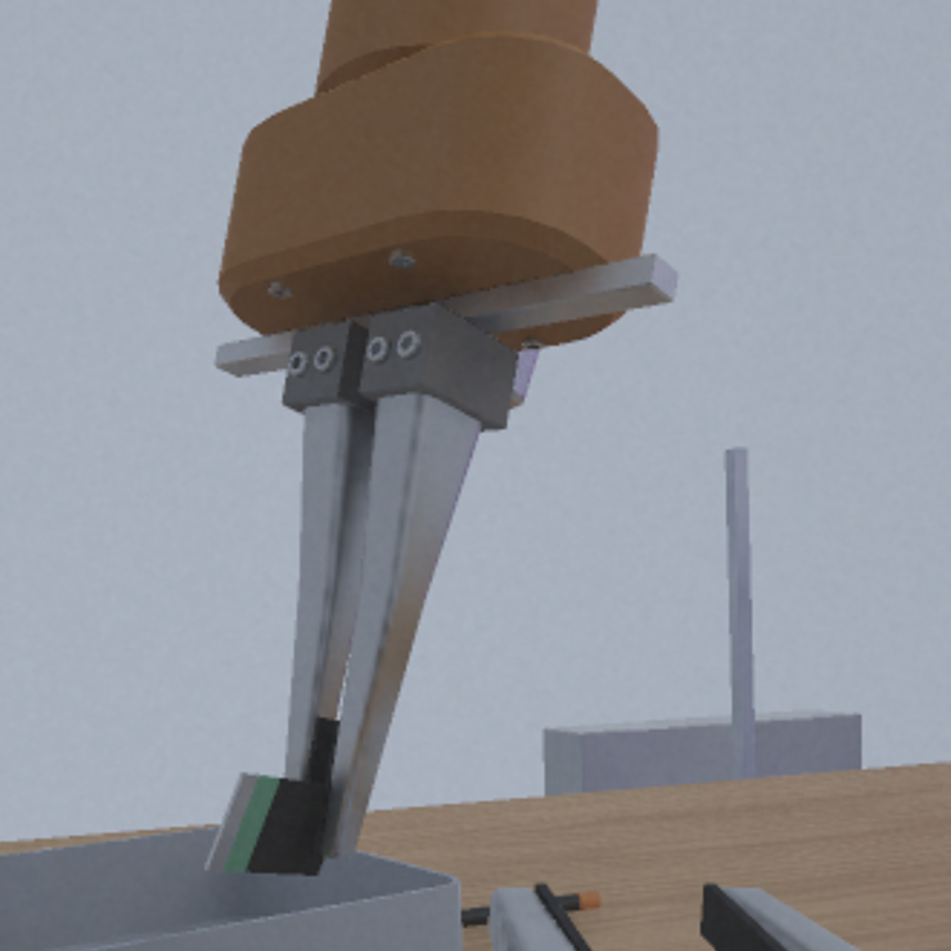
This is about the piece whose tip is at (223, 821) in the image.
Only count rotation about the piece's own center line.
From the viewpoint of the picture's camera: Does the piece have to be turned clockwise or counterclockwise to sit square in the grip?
Counterclockwise
